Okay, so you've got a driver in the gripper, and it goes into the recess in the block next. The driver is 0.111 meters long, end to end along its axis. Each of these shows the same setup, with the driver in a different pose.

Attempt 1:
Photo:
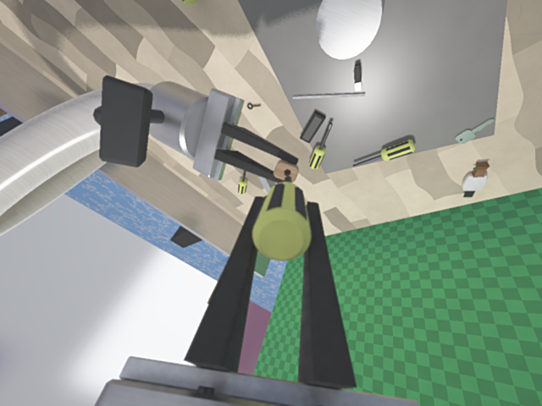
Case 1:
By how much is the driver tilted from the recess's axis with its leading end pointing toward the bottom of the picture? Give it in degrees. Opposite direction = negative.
0
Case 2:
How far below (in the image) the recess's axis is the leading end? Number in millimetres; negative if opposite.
3
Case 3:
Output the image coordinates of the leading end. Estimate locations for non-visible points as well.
[288, 178]
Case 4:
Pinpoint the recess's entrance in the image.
[287, 172]
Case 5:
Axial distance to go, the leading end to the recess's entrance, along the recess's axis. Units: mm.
Unclear from nearly end-on: roughly 11 to 32 mm. A side view would help.

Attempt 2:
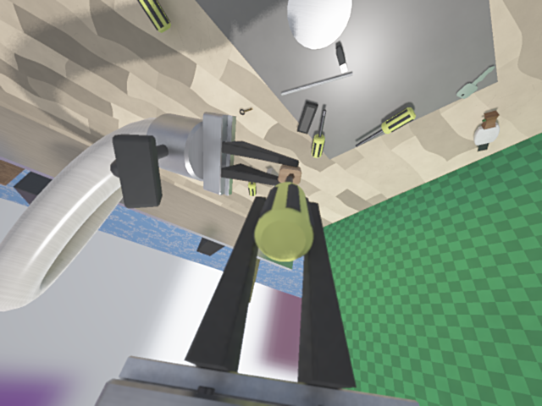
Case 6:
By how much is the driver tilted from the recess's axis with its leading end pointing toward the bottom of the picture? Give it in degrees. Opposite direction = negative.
3
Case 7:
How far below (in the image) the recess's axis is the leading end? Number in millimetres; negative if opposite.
-3
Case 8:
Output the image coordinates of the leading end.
[289, 179]
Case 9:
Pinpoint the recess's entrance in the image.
[291, 176]
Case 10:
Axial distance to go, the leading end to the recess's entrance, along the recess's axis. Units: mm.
Unclear from nearly end-on: roughly 19 to 40 mm. A side view would help.

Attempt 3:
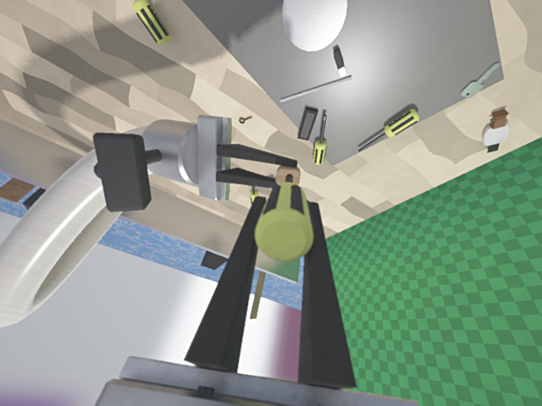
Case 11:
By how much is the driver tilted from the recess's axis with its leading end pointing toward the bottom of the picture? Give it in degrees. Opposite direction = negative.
0
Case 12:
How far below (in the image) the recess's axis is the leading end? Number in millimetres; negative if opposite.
0
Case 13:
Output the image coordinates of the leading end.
[289, 179]
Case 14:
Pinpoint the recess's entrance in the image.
[289, 177]
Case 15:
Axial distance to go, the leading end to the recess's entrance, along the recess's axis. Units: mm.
Unclear from nearly end-on: roughly 5 to 25 mm. A side view would help.

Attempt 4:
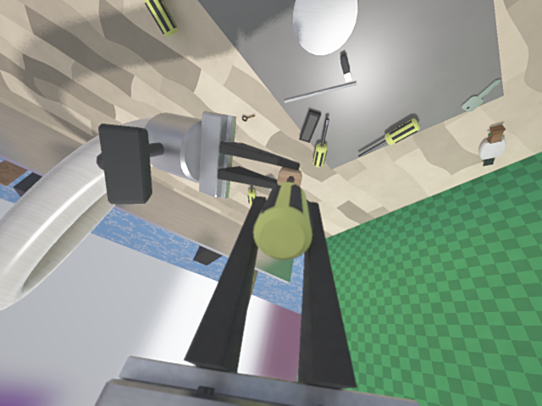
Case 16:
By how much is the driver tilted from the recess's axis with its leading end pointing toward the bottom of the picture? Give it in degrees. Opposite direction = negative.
1
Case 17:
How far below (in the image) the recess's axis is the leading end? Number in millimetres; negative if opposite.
-1
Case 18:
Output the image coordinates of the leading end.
[290, 180]
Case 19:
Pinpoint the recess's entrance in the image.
[291, 179]
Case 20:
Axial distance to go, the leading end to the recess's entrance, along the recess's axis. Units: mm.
Unclear from nearly end-on: roughly 6 to 27 mm. A side view would help.

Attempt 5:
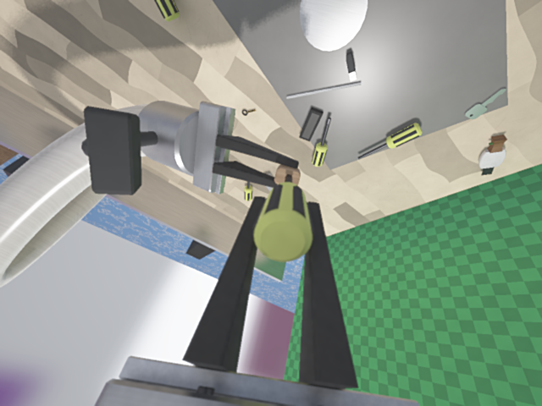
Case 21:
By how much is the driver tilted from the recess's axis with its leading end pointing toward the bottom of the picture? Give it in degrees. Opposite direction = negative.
0
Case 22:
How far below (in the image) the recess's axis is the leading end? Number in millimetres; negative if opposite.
0
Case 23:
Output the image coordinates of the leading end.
[288, 178]
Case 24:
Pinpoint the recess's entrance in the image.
[288, 177]
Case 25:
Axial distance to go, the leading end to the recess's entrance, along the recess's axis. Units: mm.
Unclear from nearly end-on: roughly 0 to 19 mm. A side view would help.

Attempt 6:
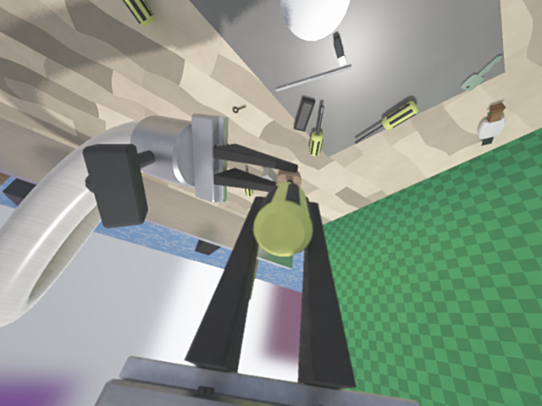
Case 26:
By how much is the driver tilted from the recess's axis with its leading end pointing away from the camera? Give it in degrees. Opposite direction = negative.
9
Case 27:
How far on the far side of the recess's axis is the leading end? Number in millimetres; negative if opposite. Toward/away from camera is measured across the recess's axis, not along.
0
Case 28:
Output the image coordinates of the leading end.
[289, 183]
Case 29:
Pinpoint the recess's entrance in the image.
[290, 183]
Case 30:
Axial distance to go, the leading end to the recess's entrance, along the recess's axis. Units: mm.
Unclear at this size: roughly 0 to 19 mm. A closer look would help.

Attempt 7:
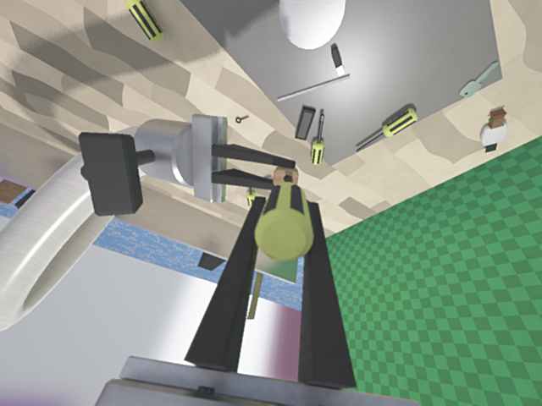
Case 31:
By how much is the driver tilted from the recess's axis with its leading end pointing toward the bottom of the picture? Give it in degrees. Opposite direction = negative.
0
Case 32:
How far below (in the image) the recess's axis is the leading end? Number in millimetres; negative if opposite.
0
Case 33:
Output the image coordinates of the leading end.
[289, 179]
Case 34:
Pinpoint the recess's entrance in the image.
[287, 178]
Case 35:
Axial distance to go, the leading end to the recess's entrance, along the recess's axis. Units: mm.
Unclear from nearly end-on: roughly 0 to 18 mm. A side view would help.
